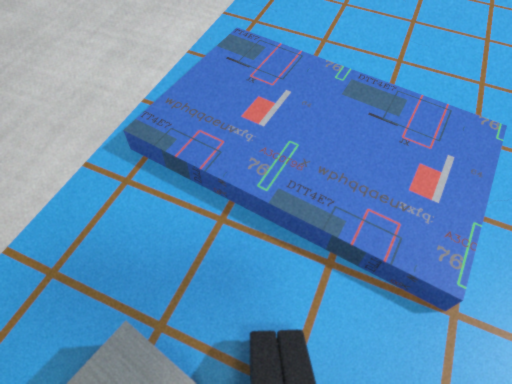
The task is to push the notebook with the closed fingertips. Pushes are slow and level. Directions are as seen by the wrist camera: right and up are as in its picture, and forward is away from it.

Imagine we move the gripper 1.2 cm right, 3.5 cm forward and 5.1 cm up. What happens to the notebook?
It slides along with almost no turn.
